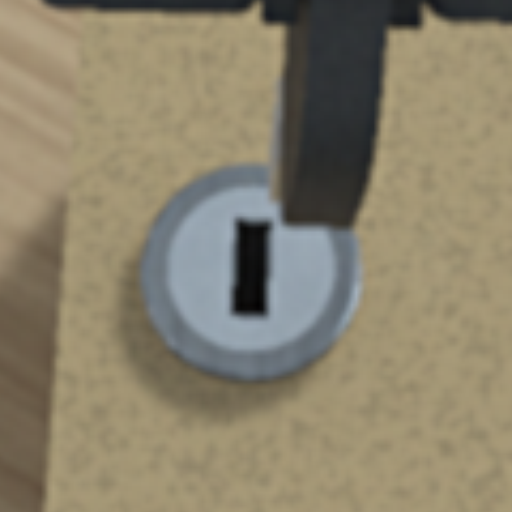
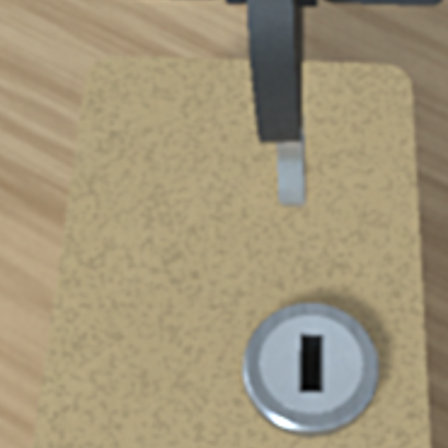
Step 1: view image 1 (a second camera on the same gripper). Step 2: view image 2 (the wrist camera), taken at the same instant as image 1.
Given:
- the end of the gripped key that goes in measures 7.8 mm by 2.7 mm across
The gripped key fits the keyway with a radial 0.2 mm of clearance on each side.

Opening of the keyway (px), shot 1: (251, 267)
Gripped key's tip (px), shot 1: (289, 158)
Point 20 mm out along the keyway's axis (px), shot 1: (244, 206)
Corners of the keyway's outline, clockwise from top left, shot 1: (234, 218), (272, 219), (268, 317), (229, 316)
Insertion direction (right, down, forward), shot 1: [-0.03, 0.35, 0.93]
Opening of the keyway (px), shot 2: (311, 363)
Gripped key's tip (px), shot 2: (294, 197)
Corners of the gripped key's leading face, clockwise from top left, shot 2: (282, 188), (306, 188), (306, 206), (282, 206)
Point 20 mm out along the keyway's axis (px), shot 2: (318, 293)
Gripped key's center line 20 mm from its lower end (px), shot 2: (286, 95)
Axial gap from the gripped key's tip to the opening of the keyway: 40 mm
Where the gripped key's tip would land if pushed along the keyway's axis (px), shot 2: (284, 350)
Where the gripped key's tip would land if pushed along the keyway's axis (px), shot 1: (294, 288)
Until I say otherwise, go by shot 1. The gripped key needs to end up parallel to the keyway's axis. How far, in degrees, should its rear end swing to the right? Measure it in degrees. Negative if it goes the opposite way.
-4
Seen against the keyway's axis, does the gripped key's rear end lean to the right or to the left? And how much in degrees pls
4 degrees right
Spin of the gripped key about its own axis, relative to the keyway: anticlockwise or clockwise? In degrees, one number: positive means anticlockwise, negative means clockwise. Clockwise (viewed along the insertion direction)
0
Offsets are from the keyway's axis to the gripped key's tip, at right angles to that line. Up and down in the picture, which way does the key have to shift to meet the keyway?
Up
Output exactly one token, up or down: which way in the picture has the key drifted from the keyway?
down
